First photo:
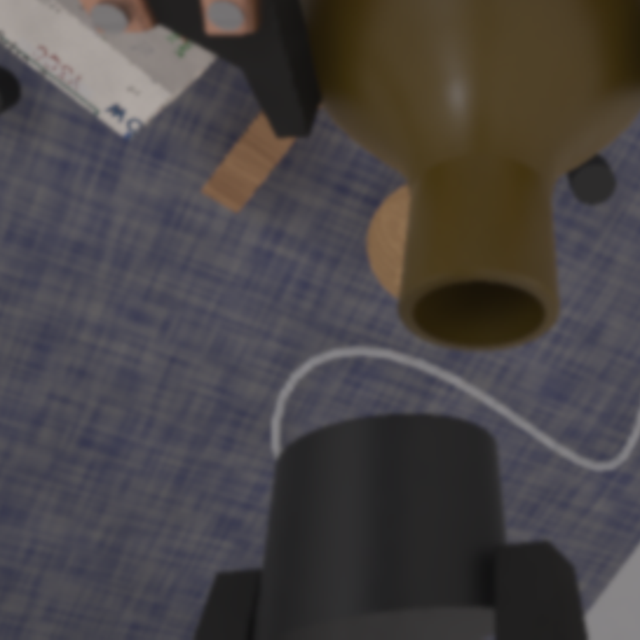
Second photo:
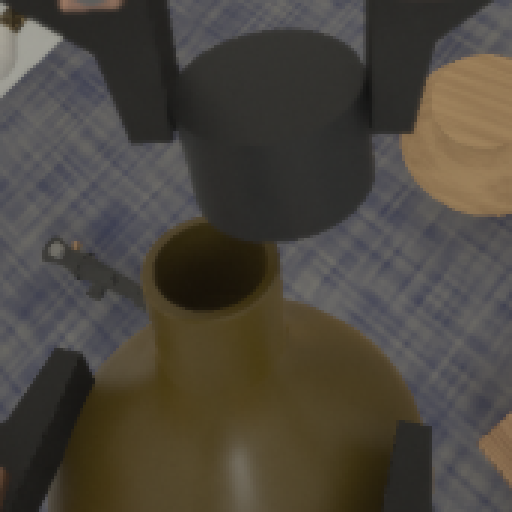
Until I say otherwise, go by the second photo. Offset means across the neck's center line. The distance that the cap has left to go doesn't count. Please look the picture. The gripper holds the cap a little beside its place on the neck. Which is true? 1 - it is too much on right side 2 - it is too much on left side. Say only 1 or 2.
1
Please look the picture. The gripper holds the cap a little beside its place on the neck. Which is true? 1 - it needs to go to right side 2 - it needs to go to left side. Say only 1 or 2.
2
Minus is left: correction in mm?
-11.2 mm
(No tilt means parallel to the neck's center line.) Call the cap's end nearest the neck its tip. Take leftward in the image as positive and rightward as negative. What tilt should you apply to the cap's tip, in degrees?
5°
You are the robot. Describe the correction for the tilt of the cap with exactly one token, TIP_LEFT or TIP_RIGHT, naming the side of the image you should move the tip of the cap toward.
TIP_LEFT
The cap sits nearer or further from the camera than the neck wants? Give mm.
Further, 1.4 mm.
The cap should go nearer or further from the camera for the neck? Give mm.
Nearer, 1.4 mm.
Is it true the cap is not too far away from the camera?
No
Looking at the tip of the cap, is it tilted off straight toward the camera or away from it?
Toward
